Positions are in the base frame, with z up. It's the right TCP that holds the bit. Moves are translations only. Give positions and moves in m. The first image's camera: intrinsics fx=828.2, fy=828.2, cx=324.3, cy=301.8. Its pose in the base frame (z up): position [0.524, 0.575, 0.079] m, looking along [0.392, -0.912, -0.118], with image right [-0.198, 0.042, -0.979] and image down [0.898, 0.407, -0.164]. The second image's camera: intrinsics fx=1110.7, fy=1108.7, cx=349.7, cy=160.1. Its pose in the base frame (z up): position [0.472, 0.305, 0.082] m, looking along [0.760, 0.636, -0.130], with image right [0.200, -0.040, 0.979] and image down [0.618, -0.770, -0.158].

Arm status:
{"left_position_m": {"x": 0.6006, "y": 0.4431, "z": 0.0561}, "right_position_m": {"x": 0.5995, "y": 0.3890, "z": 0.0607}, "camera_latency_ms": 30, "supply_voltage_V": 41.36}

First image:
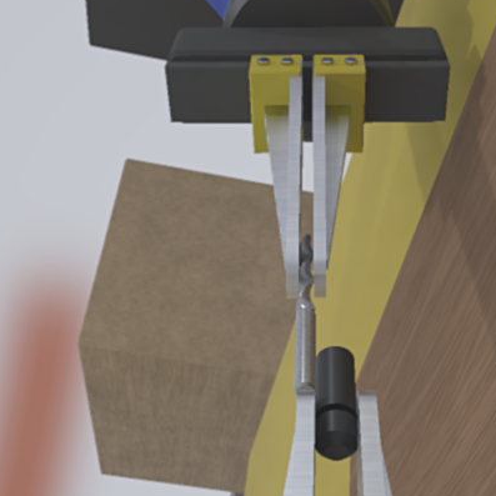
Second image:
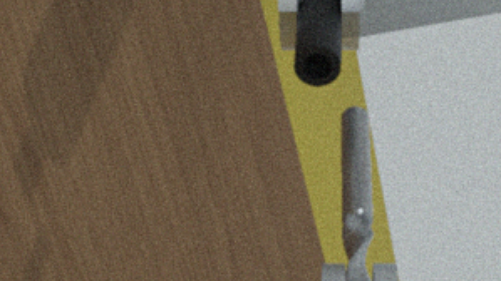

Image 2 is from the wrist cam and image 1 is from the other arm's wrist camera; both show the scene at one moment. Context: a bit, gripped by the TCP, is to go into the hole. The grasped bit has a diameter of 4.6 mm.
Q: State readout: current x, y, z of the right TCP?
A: {"x": 0.5995, "y": 0.3890, "z": 0.0607}
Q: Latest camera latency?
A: 30 ms
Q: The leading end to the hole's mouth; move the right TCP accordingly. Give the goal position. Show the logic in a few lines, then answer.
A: Now at {"x": 0.5995, "y": 0.3890, "z": 0.0607}
Move by {"x": -0.0098, "y": 0.0031, "z": -0.0041}
x: 0.5995 - 0.0098 = 0.5897
y: 0.3890 + 0.0031 = 0.3921
z: 0.0607 - 0.0041 = 0.0566
So: {"x": 0.5897, "y": 0.3921, "z": 0.0566}
